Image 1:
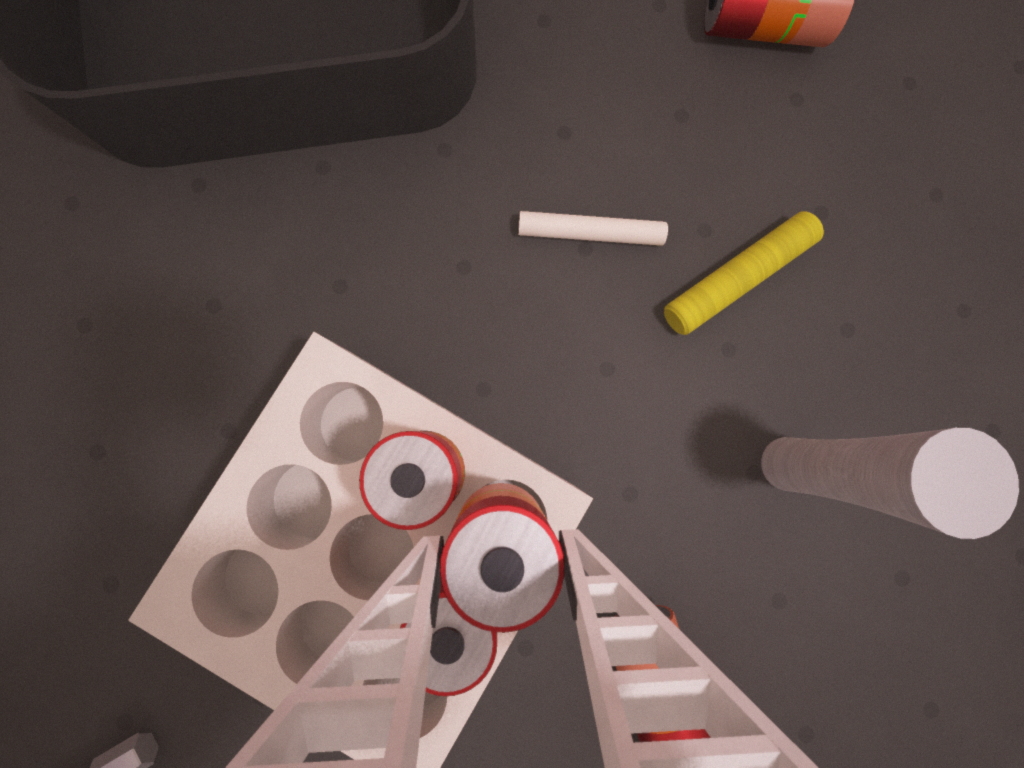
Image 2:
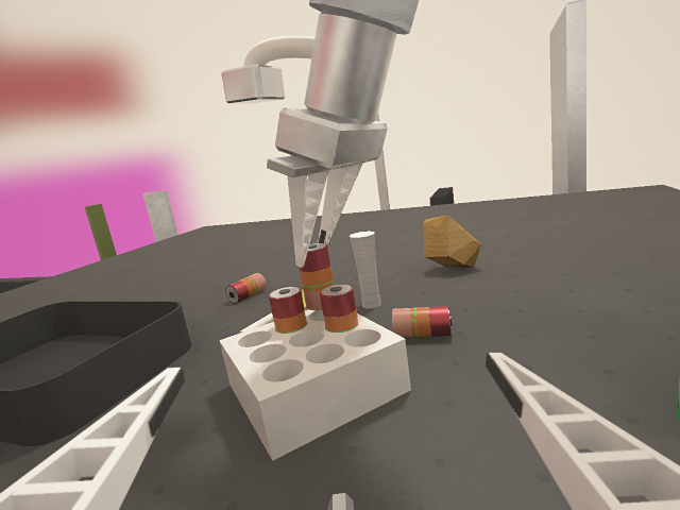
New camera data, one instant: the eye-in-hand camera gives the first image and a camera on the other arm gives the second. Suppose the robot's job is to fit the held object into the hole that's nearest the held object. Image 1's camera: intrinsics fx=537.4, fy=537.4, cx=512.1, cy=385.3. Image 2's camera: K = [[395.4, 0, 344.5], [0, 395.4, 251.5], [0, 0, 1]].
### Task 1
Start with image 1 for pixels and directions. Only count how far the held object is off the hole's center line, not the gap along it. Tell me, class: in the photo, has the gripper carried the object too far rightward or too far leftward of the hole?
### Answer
It has carried it too far leftward.
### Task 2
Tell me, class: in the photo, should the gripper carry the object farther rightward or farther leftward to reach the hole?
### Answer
It should carry it farther rightward.
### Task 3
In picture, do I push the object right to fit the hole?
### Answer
Yes
